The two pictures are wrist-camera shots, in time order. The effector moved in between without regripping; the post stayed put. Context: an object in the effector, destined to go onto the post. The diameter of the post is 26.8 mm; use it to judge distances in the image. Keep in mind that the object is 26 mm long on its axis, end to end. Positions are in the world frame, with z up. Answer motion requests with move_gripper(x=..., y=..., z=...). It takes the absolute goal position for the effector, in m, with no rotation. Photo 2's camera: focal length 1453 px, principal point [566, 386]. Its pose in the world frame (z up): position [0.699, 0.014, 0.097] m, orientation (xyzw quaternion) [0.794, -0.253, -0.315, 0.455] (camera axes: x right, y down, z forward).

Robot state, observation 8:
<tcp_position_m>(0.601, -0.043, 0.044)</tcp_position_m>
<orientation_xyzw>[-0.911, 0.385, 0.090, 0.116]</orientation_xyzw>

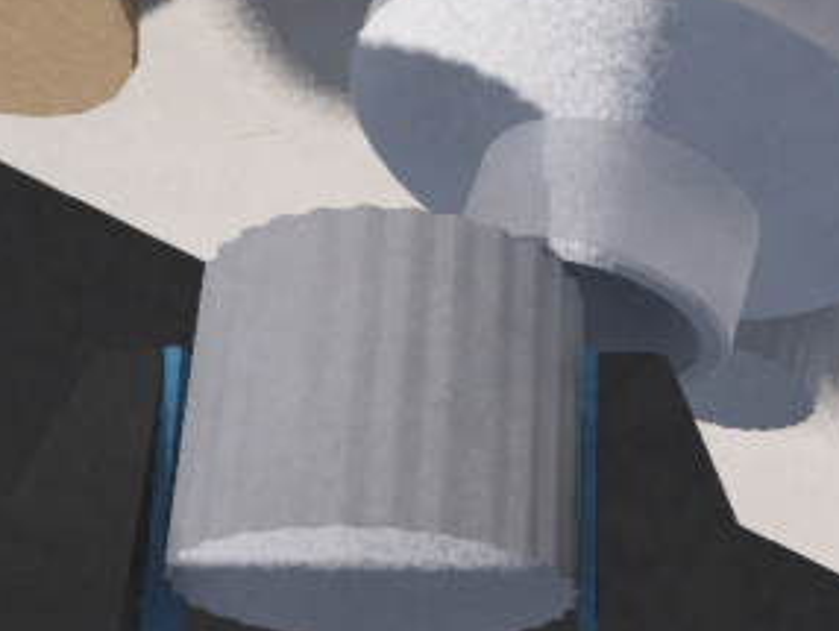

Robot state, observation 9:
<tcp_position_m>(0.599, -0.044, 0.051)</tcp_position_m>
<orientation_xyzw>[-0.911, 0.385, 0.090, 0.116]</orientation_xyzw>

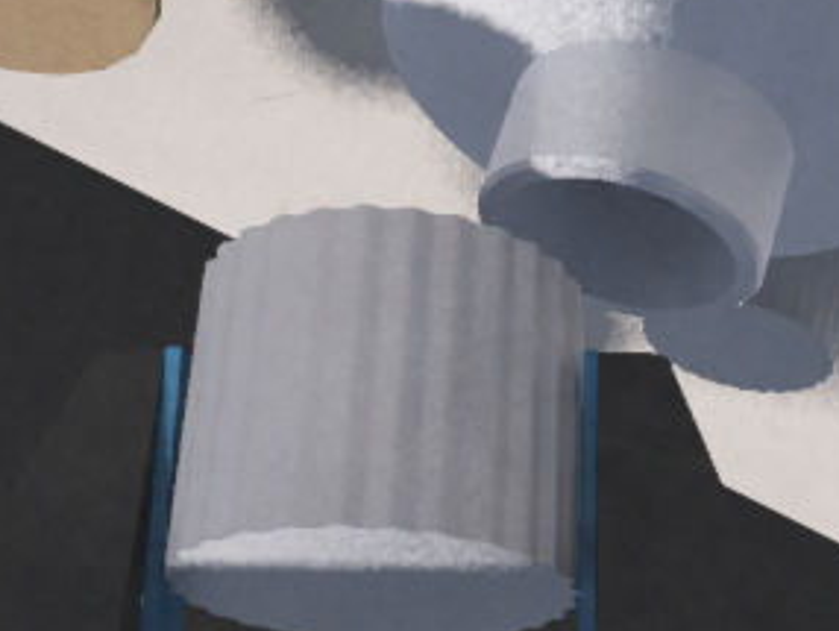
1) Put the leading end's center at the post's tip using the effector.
move_gripper(x=0.610, y=-0.057, z=0.040)
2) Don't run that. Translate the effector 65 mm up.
move_gripper(x=0.599, y=-0.044, z=0.116)
